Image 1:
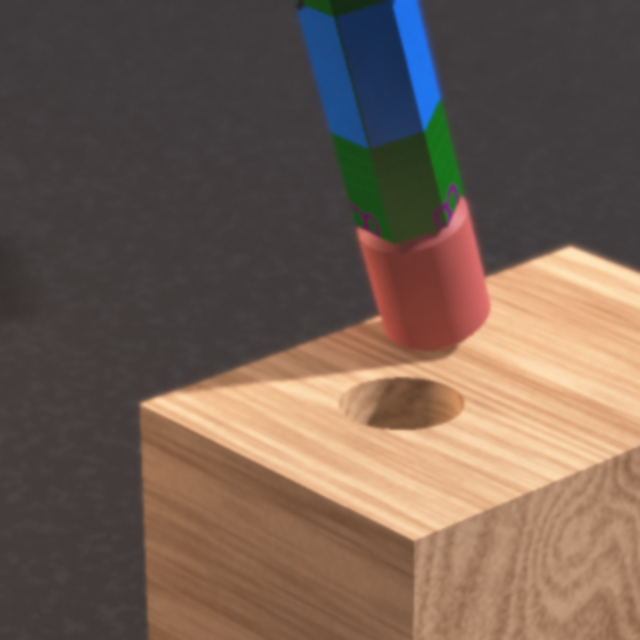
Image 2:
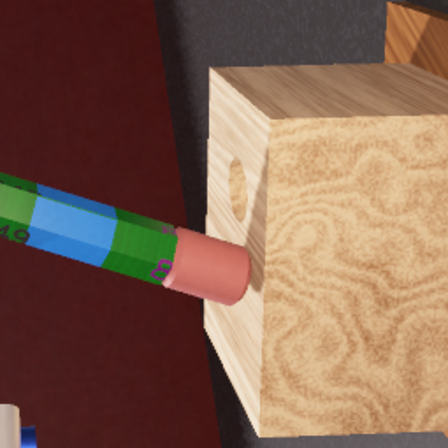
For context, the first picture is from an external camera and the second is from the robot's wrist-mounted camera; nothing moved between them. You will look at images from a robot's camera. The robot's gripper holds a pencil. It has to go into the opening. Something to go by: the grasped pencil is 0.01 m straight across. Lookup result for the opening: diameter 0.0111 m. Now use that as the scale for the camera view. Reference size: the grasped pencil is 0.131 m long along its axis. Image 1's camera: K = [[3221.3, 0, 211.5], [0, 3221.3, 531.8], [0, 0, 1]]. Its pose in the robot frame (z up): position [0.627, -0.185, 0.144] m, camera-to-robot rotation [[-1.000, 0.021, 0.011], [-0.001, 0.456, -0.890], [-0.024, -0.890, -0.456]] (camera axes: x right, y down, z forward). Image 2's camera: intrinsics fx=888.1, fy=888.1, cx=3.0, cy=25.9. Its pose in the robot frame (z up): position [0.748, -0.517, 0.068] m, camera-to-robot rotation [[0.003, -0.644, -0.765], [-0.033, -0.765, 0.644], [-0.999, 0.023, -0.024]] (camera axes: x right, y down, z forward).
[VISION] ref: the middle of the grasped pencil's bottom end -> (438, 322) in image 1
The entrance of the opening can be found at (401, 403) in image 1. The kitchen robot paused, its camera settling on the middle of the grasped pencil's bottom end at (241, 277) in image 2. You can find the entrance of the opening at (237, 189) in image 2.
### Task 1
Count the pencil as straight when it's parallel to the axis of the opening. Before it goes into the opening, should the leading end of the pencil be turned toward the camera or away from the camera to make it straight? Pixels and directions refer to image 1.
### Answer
toward

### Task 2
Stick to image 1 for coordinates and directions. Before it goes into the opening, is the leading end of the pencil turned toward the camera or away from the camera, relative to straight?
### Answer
away

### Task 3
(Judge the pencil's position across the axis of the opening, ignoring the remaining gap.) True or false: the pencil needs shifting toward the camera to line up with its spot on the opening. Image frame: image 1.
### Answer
True

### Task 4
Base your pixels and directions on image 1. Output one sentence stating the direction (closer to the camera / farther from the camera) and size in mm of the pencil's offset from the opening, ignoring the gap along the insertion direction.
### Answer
The pencil is 14 mm farther from the camera.

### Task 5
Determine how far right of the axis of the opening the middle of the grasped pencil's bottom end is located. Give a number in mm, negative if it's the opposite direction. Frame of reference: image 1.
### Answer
+3

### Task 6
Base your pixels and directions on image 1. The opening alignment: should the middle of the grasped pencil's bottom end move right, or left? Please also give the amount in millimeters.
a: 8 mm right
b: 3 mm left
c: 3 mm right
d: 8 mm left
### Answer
b

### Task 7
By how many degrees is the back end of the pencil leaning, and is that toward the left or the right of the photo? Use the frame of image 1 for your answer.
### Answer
12°, toward the left.
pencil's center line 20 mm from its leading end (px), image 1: (393, 146)
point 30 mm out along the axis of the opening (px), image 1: (402, 76)
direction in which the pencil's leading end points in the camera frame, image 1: [0.24, 0.73, 0.64]
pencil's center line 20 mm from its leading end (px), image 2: (127, 242)
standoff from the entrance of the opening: 1 mm
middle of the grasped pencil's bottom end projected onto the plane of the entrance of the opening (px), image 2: (249, 277)
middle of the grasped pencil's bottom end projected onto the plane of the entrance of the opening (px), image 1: (438, 337)

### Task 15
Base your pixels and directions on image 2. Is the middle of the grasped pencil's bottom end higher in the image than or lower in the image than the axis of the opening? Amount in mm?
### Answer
14 mm lower

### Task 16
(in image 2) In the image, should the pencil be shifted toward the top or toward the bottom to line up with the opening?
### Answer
Toward the top
